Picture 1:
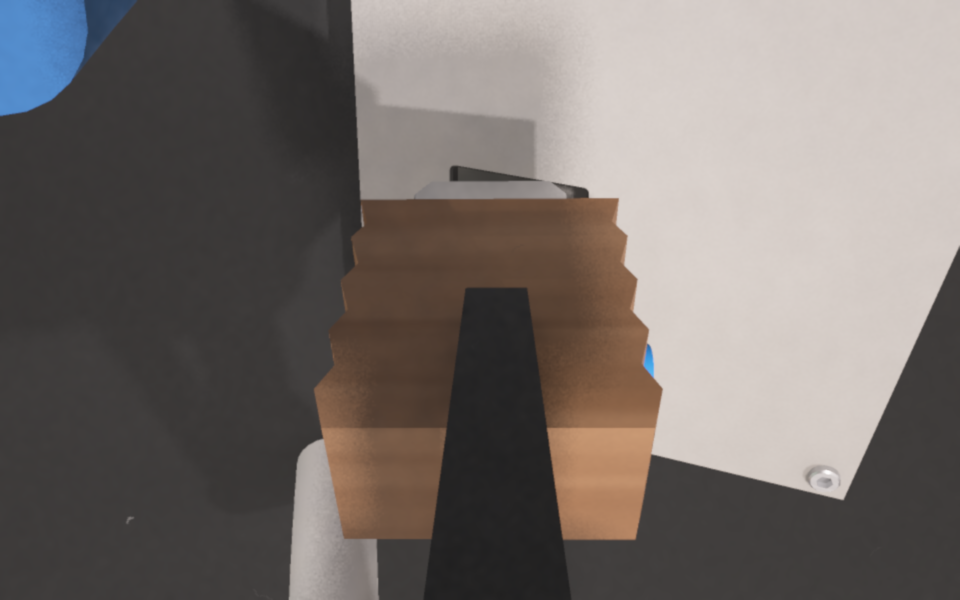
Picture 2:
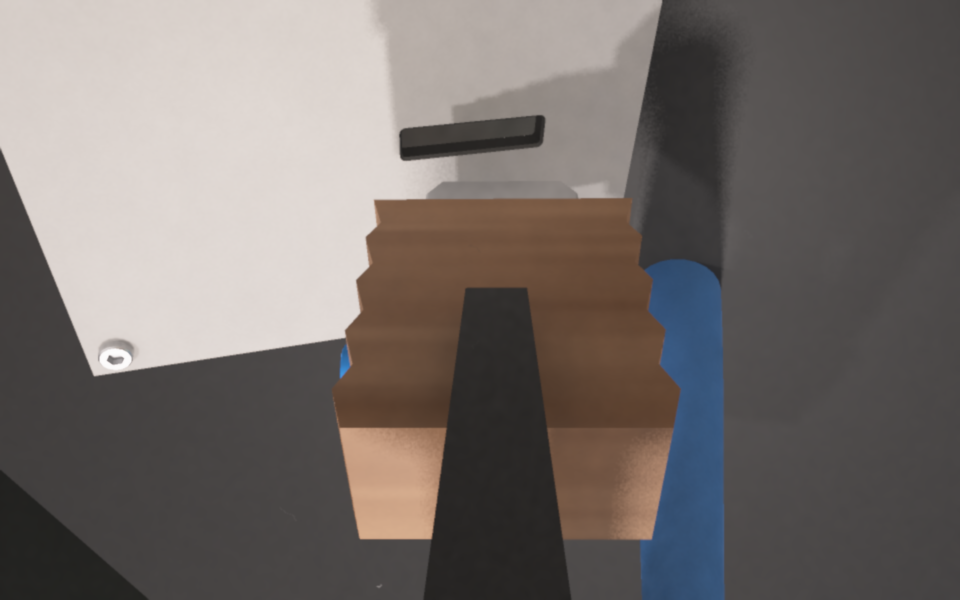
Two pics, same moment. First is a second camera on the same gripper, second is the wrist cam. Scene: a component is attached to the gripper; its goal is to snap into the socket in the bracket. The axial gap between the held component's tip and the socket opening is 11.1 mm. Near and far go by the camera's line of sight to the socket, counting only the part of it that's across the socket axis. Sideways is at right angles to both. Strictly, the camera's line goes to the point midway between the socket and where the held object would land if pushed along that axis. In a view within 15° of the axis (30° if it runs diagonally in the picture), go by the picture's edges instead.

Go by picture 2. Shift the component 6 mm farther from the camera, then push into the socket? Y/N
No. That move goes the wrong way. Swing the component's rear end 13 degrees right and 10 degrees farther from the camera, pivoting on its tip. Turn it 3 degrees clockwise, as seen from its rear end. Move the component 6 mm closer to the camera. Then slide it straight in.
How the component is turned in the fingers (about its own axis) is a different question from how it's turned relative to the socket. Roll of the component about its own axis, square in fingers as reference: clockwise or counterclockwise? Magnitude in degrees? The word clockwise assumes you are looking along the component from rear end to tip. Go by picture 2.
0 degrees
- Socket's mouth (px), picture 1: (517, 192)
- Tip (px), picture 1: (490, 192)
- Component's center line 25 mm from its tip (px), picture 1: (489, 276)
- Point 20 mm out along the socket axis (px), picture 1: (488, 243)
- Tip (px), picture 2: (501, 192)
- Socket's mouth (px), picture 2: (473, 138)
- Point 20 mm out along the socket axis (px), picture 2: (503, 199)
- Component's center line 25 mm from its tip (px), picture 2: (502, 276)
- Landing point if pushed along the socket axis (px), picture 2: (485, 159)
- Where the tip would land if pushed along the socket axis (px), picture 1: (506, 166)
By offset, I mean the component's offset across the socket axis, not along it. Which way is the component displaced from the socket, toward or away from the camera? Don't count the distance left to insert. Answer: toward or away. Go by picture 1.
toward
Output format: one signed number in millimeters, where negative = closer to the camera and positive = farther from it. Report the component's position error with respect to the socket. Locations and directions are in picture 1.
-4
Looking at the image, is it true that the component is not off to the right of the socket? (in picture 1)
Yes
